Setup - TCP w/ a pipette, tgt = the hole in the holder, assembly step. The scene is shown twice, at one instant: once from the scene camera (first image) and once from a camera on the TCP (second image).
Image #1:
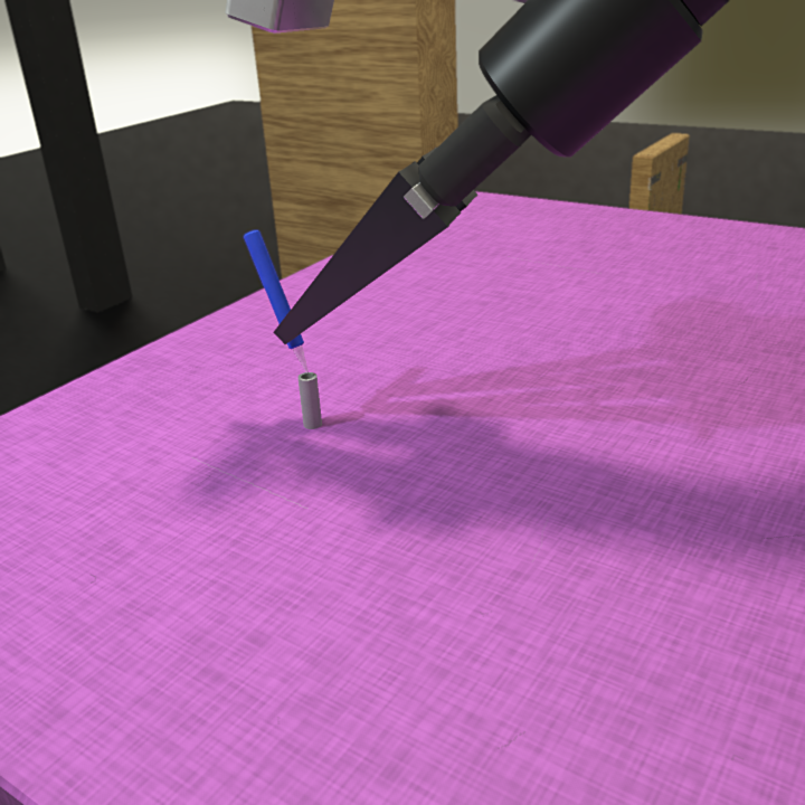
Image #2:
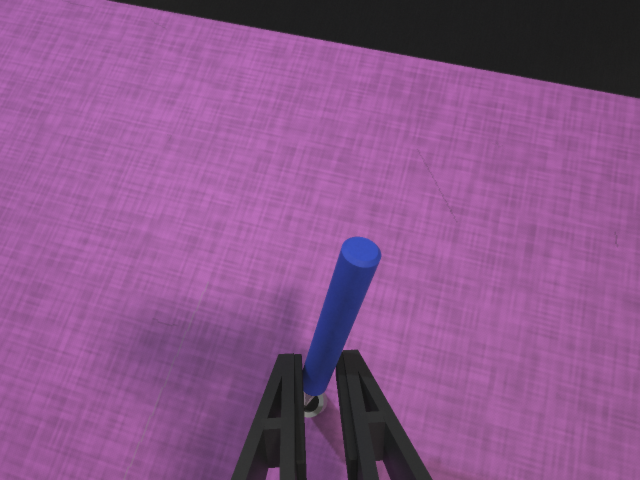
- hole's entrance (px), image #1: (307, 376)
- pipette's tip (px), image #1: (307, 373)
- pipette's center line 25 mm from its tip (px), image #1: (290, 331)
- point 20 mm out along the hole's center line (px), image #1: (303, 343)
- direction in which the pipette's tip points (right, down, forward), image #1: [0.37, 0.93, 0.10]
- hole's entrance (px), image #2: (308, 401)
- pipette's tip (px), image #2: (305, 403)
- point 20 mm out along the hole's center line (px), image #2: (303, 401)
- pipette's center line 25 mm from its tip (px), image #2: (318, 370)
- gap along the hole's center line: 3 mm
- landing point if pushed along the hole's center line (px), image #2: (306, 403)
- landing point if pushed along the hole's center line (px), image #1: (308, 377)
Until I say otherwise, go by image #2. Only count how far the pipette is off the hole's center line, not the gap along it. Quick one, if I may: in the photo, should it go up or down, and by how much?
Up, 1 mm
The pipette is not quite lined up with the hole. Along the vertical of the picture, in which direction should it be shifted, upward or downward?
Upward
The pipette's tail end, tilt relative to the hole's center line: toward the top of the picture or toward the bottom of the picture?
up
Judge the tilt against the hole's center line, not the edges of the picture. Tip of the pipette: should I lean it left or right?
Right.
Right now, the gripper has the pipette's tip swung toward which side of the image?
Left
